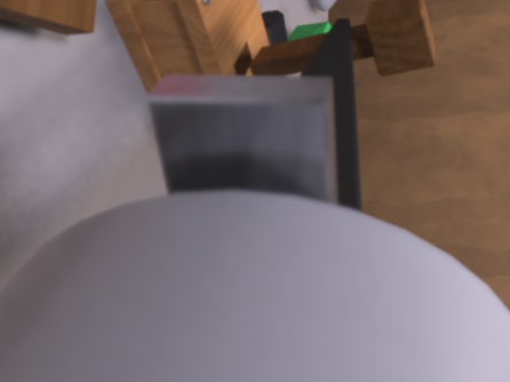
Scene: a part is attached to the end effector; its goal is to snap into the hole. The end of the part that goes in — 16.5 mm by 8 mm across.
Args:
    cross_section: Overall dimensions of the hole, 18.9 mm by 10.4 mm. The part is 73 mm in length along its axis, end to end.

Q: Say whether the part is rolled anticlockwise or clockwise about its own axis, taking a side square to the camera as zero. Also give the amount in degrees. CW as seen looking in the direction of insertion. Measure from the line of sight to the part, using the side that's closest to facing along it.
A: 23° anticlockwise

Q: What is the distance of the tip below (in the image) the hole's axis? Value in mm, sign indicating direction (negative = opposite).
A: +1

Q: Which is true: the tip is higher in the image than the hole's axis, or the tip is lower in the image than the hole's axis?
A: lower

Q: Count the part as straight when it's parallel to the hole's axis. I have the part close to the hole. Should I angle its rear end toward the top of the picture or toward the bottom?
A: Bottom

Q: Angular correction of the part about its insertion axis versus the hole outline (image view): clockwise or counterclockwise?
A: counterclockwise

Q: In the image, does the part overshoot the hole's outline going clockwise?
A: Yes.

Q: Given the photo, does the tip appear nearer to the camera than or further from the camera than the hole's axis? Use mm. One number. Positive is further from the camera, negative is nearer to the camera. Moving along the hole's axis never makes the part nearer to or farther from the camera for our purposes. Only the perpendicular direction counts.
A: -2

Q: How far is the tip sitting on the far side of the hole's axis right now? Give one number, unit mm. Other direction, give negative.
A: -2

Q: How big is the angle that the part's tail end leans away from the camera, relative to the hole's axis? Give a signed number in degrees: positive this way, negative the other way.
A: -5

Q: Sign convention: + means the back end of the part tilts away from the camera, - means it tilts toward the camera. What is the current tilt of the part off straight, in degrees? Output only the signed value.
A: -5

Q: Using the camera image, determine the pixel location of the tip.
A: (258, 64)

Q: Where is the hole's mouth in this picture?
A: (243, 62)

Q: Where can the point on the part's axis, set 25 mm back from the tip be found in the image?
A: (313, 51)

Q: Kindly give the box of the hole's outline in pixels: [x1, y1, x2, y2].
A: [233, 40, 252, 86]

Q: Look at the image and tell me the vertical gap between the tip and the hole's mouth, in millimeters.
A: 7

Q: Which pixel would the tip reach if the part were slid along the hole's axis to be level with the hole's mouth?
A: (241, 65)
